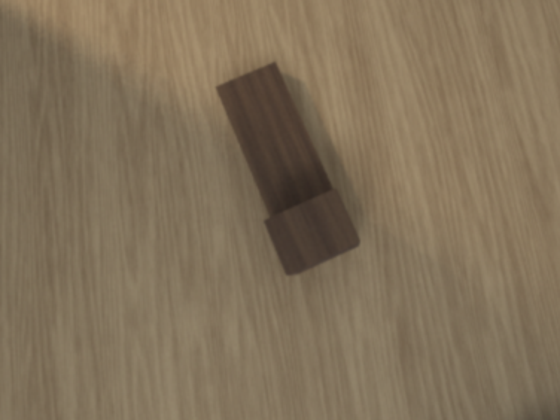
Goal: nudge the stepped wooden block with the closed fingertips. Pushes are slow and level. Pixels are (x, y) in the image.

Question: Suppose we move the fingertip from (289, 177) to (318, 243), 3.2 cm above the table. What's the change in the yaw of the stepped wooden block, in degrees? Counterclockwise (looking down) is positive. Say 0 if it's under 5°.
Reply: 0

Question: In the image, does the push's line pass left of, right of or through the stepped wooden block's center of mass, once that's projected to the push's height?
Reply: Through it

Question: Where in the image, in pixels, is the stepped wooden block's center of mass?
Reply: (295, 188)

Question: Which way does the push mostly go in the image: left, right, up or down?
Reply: down
